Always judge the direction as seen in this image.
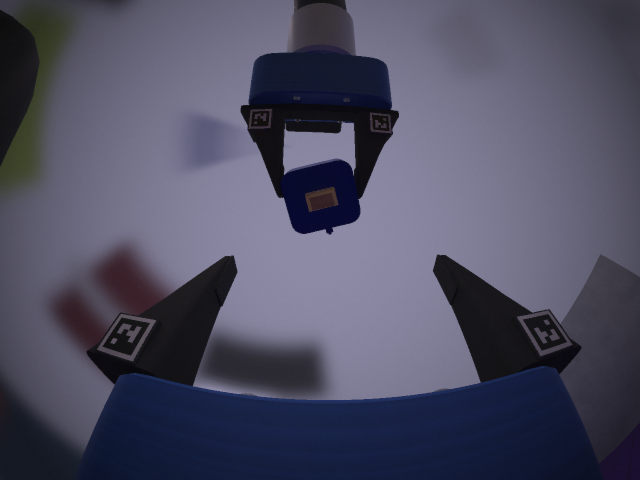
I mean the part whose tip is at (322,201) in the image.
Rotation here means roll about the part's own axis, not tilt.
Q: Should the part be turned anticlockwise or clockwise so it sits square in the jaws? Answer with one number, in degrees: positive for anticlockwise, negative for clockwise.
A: -15
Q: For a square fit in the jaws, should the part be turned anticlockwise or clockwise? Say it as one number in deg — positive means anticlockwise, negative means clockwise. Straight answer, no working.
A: -15
